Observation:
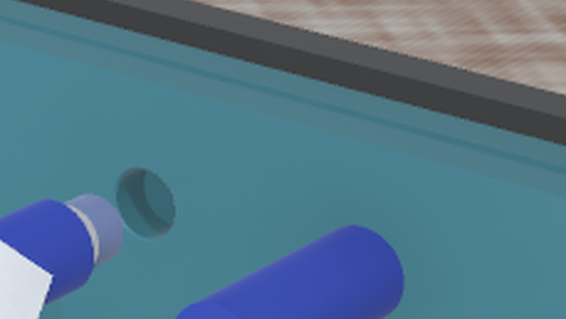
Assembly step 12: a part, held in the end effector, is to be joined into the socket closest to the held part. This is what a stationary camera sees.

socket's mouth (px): (144, 204)
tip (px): (96, 226)
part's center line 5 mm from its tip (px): (61, 243)
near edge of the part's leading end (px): (120, 215)
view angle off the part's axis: 42 degrees
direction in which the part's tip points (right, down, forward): [0.69, -0.28, 0.66]
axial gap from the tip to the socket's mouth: 7 mm
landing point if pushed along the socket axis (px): (143, 204)
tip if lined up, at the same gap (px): (96, 226)

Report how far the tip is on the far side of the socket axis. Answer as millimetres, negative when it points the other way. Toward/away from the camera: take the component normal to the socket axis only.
0

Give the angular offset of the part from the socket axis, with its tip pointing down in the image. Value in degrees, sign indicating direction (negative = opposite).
0

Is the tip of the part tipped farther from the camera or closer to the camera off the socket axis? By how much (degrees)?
0 degrees
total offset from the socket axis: 0 mm
